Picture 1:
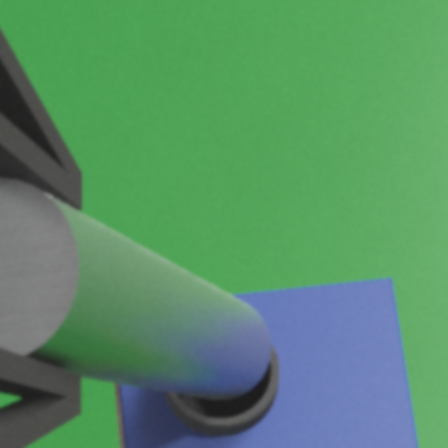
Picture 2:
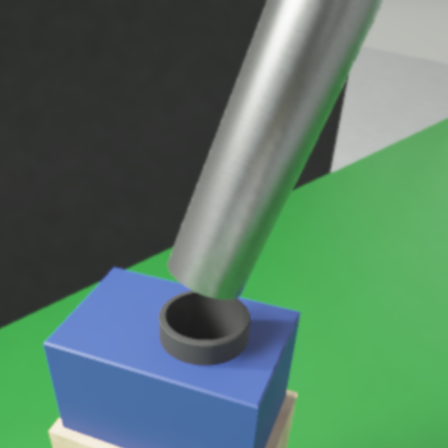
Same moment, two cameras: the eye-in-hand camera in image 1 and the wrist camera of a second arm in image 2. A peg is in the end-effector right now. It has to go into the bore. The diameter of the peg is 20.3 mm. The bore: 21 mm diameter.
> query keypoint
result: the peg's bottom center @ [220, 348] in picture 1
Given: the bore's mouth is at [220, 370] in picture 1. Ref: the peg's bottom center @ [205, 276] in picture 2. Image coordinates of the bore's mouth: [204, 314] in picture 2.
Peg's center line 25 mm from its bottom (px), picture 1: [185, 336]
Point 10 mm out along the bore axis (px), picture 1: [221, 353]
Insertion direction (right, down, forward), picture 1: [0.04, 0.24, 0.97]
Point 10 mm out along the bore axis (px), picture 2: [205, 283]
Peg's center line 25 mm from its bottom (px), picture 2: [245, 182]
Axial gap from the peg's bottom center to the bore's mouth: 12.2 mm
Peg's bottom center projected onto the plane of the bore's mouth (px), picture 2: [204, 315]
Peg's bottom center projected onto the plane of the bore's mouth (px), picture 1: [220, 369]

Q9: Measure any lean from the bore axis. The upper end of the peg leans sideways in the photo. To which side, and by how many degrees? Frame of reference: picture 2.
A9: Right, 20°

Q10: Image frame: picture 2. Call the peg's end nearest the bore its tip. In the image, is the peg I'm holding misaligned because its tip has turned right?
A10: No

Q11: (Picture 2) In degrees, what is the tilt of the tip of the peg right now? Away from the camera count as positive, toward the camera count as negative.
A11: -8°

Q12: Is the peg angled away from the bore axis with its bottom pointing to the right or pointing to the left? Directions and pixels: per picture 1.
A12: Right
